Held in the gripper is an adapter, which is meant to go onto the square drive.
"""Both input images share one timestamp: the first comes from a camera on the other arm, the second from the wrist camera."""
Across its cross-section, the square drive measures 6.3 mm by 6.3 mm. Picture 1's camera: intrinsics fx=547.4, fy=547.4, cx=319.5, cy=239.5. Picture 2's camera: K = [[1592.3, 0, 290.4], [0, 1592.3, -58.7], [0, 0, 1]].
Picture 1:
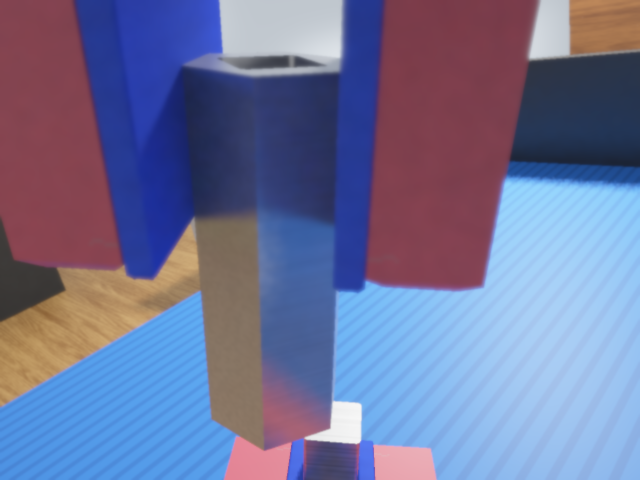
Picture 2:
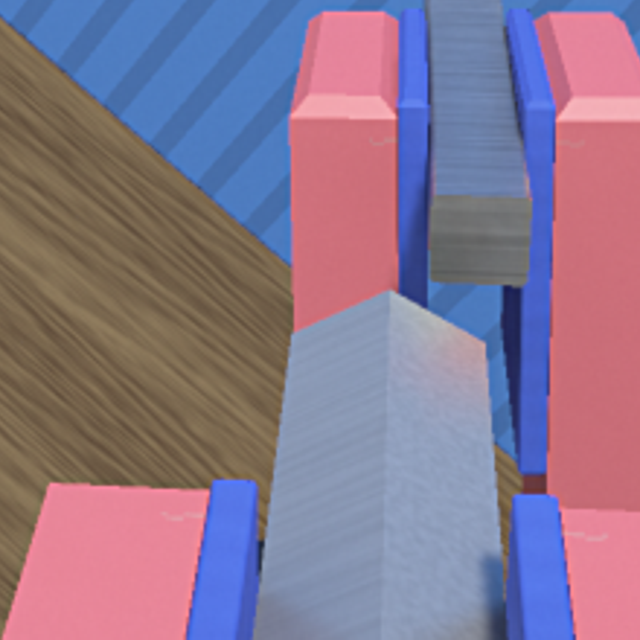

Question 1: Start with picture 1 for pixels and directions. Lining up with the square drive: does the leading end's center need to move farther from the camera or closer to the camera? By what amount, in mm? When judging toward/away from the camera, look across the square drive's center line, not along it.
Farther, 5.3 mm
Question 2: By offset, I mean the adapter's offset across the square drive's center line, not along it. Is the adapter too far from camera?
No
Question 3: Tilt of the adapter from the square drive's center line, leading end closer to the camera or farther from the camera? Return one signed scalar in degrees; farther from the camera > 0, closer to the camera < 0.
0
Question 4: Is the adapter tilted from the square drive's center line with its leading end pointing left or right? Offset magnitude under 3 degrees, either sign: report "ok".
ok
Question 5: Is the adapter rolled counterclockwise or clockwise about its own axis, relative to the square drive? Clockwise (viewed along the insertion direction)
Counterclockwise
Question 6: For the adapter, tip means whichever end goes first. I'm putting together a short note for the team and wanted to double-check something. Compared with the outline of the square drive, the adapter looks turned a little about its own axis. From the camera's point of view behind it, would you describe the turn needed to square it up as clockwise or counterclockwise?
Clockwise
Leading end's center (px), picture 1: [276, 402]
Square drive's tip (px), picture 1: [333, 420]
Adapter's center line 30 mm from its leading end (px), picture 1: [271, 104]
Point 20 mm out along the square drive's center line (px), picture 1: [339, 269]
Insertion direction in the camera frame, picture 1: [-0.02, 0.90, 0.43]
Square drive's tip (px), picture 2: [480, 240]
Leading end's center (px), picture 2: [386, 383]
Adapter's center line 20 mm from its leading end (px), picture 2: [380, 620]
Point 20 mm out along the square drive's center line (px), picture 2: [495, 431]
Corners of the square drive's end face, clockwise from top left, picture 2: [431, 194], [532, 197], [527, 286], [428, 282]
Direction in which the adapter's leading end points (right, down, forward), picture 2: [0.07, -0.32, 0.95]
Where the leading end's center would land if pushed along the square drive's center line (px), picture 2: [388, 317]
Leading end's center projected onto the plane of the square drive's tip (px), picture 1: [276, 456]
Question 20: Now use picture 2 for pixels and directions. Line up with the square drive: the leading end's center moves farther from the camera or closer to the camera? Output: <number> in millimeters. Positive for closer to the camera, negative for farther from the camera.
5.5
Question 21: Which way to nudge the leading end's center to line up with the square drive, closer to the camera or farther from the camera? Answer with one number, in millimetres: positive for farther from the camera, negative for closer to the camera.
-5.5
